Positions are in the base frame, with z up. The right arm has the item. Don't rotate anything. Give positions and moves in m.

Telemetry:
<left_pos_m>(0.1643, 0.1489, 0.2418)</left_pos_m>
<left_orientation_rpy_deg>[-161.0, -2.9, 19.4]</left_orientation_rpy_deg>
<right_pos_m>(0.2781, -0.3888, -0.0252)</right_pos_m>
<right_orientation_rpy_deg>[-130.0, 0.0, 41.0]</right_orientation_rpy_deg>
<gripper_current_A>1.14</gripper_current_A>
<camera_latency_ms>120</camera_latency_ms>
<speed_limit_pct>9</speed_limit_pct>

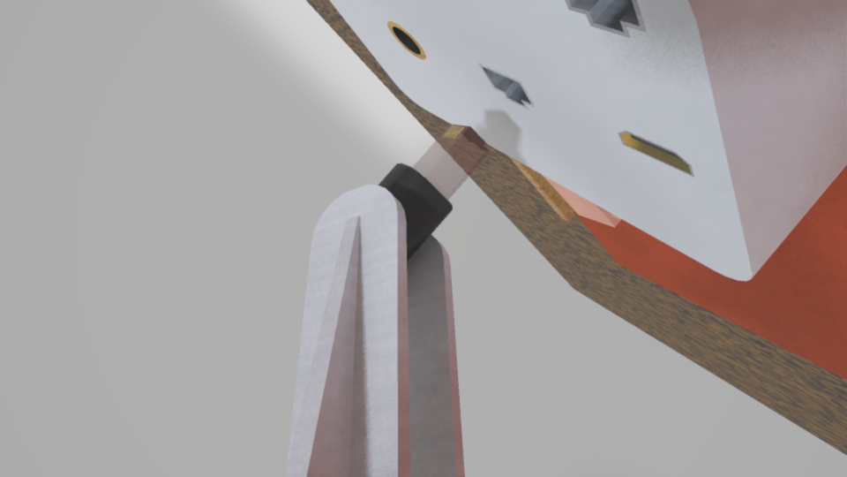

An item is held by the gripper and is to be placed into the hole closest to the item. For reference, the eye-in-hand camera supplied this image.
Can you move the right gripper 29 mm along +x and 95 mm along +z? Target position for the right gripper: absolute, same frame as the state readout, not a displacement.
(0.3071, -0.3888, 0.0698)
